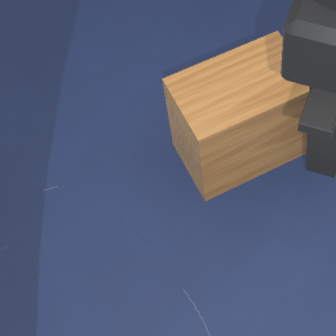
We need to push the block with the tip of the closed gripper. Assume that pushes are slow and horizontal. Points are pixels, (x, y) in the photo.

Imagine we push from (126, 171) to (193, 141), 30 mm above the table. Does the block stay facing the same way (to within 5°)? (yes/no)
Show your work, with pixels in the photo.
In the photo, it goes mostly right.
The center of mass is at (240, 117).
The push's line passes through the center of mass.
Pushing right, through the center of mass, slides it with almost no turn.
Answer: yes
